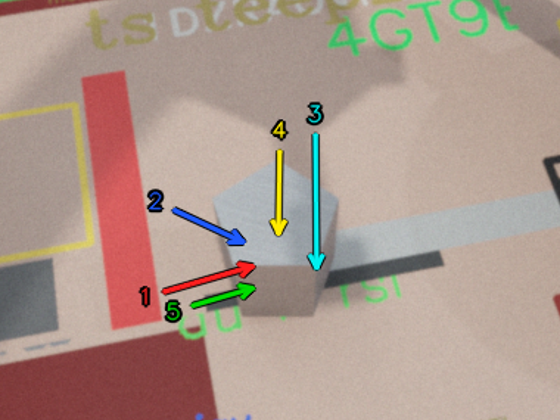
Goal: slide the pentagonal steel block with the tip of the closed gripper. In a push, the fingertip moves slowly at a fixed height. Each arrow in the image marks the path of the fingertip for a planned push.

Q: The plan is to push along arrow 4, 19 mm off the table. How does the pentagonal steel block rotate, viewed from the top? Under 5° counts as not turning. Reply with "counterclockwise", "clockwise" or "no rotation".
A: no rotation
